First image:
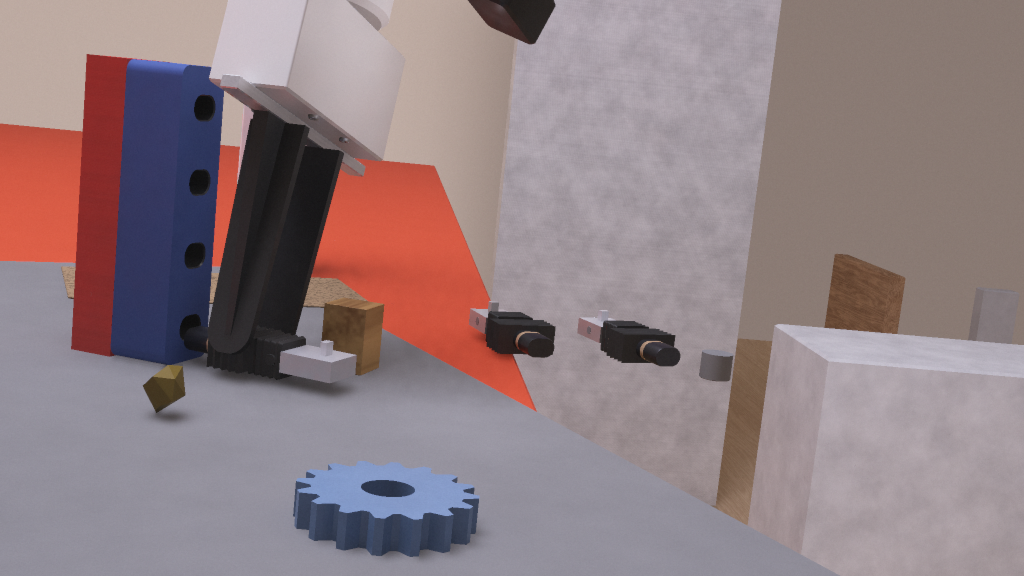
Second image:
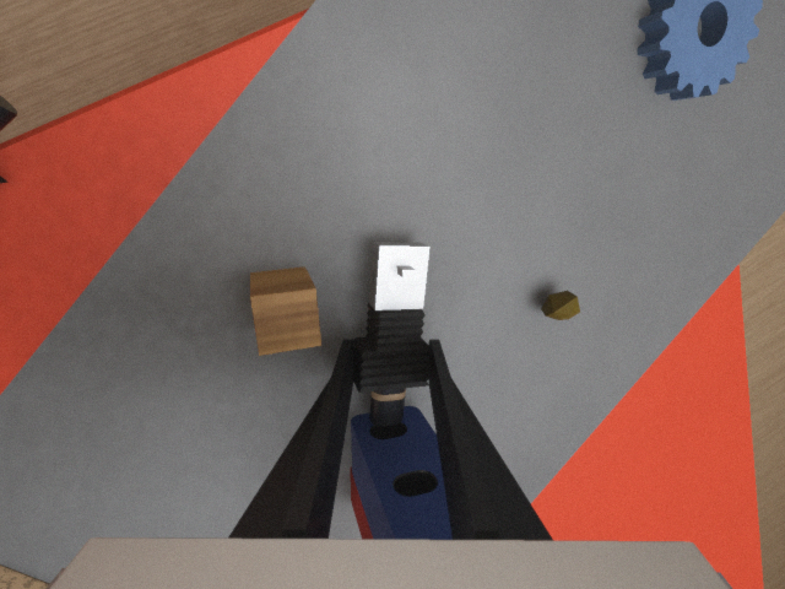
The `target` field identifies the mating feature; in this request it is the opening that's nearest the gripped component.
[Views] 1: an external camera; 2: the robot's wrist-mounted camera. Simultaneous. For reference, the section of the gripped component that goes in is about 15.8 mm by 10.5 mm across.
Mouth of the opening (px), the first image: (190, 327)
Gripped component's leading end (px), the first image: (194, 337)
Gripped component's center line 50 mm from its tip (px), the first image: (283, 356)
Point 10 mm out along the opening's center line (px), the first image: (208, 330)
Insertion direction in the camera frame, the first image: [-0.94, -0.15, 0.32]
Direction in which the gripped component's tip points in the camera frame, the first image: [-0.91, -0.16, 0.40]
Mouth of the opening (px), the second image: (388, 429)
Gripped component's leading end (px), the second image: (386, 419)
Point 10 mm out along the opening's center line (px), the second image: (388, 410)
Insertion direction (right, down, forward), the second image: [0.00, 0.95, 0.31]
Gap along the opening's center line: 2.5 mm
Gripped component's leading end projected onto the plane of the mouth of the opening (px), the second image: (386, 424)
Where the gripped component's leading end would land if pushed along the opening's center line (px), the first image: (189, 336)
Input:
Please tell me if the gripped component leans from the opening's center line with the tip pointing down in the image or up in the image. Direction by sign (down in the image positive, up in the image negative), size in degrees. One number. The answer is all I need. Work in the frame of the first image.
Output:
-1
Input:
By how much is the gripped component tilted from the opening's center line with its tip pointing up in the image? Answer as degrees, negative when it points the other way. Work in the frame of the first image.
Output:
1
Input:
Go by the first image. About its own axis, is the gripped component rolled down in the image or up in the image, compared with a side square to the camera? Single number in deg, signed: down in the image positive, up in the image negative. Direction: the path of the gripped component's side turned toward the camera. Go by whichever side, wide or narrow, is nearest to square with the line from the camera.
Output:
16
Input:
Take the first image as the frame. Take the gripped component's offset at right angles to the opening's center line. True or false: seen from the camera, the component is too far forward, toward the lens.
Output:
False
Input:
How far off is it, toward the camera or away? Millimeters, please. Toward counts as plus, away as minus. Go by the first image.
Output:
-0.9 mm
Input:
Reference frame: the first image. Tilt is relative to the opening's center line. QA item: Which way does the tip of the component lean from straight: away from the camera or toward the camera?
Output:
The tip leans 4° away from the camera.
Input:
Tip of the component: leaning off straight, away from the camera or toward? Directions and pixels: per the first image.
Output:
Away
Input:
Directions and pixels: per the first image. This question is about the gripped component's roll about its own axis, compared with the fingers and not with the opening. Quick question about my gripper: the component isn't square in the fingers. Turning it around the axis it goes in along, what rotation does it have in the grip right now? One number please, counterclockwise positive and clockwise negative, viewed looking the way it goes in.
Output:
19°
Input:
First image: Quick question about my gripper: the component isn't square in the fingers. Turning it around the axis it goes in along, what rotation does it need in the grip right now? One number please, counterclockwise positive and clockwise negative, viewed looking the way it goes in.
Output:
-19°
